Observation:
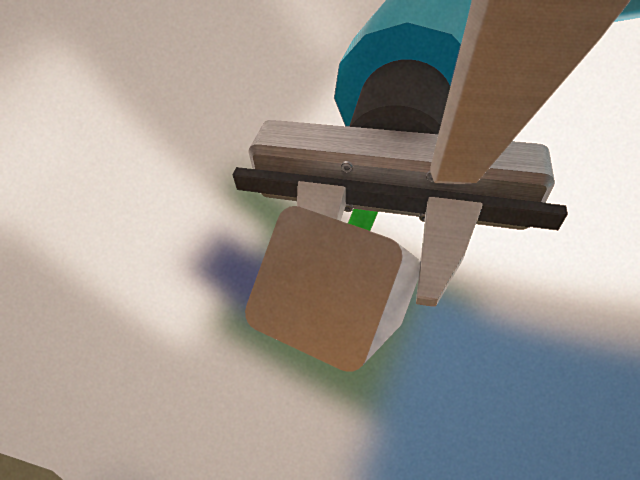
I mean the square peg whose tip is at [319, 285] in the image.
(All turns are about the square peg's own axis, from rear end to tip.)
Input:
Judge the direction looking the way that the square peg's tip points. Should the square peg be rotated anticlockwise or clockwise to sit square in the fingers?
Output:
clockwise

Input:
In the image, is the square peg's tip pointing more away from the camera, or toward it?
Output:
toward

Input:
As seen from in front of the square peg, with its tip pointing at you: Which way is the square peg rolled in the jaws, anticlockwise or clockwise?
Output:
clockwise

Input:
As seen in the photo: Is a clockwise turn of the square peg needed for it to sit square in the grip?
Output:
no

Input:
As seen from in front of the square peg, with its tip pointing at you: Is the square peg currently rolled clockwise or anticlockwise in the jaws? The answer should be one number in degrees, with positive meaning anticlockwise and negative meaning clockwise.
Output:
-12
